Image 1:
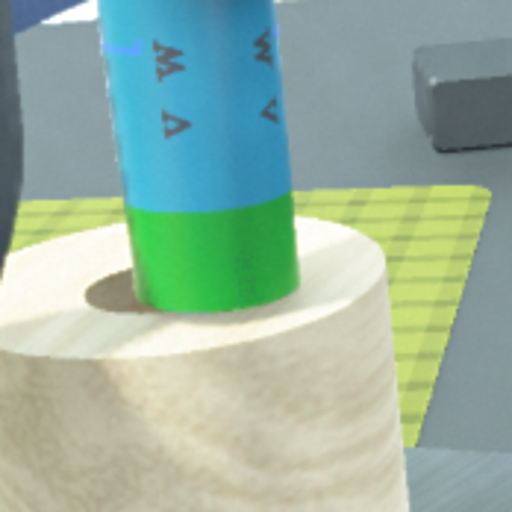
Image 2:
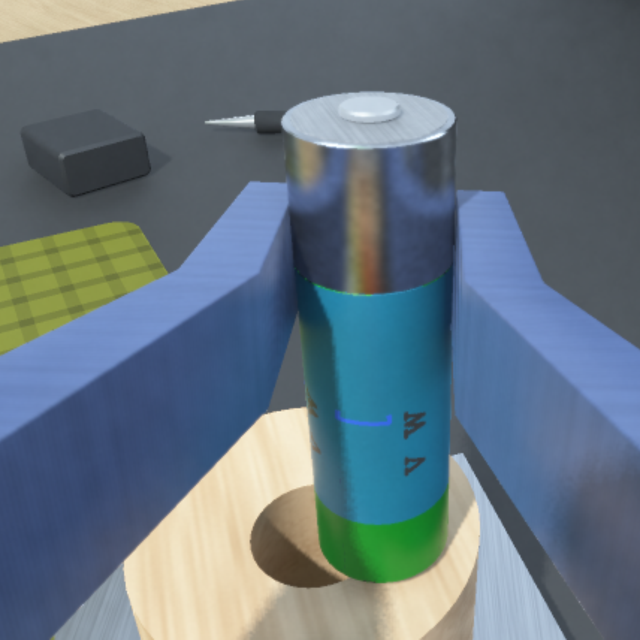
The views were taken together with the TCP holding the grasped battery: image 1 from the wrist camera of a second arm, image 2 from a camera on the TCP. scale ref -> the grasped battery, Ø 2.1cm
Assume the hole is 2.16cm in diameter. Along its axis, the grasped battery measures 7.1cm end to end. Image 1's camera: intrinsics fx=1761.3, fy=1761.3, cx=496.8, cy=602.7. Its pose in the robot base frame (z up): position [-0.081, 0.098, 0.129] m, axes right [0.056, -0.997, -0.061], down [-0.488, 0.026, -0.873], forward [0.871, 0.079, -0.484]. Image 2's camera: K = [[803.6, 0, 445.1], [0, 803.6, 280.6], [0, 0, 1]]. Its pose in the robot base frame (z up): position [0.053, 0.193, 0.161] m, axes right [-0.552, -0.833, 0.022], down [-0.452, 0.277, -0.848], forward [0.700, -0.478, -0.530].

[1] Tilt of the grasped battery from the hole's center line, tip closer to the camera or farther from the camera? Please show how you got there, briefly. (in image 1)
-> If it were straight, the grasped battery would be seen about 72° from end-on
It's seen about 74° from end-on
Its top leans 74 - 72 = 2° farther from the camera, so its tip points closer to the camera
Answer: closer
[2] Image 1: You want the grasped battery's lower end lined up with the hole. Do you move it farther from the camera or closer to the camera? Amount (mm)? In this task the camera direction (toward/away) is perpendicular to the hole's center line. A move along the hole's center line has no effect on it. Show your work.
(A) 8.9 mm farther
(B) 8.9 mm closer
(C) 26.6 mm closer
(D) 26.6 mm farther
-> Image 1: tip at [219, 290], hole at [165, 285]
Image 2: tip at [383, 532], hole at [316, 532]
Let g be the gap along the axis, d the offset away from image 1's camera, and s the offset to the right in image 1
s ≈ 6.7 mm
In image 1 it looks -1.4 mm out along the axis: 0.95 g + 0.31 d = -1.4
In image 2 it looks 10.7 mm across the axis (right is positive): -0.59 d + 0.81 s = 10.7
Solving: g = 1.4 mm, d = -8.9 mm
Answer: A
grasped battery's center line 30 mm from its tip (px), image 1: [191, 46]
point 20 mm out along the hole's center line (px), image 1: [141, 133]
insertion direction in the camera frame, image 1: [0.06, 0.87, 0.48]
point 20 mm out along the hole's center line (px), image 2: [308, 442]
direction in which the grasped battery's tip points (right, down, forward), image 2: [-0.01, 0.87, 0.49]
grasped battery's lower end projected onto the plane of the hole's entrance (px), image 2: [383, 538]
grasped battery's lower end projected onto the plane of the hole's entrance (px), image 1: [220, 301]
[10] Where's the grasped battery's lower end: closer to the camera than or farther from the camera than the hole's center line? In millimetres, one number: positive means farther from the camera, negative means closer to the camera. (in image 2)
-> -2.6
